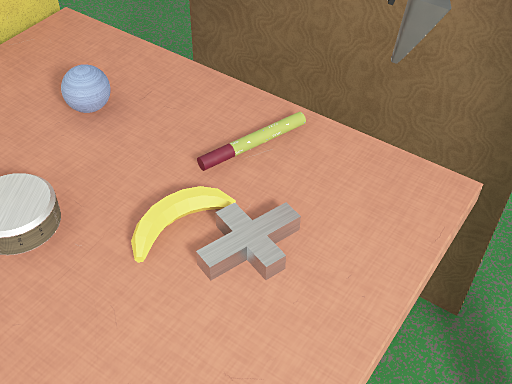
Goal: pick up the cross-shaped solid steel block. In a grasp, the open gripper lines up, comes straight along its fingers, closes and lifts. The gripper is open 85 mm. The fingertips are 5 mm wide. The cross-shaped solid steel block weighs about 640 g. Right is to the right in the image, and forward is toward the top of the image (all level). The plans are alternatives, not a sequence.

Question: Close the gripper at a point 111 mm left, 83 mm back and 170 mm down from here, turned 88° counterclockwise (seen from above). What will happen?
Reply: The fingers miss it, and close on air.

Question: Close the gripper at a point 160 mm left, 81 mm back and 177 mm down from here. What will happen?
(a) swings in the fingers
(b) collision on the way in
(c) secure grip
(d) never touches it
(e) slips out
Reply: b
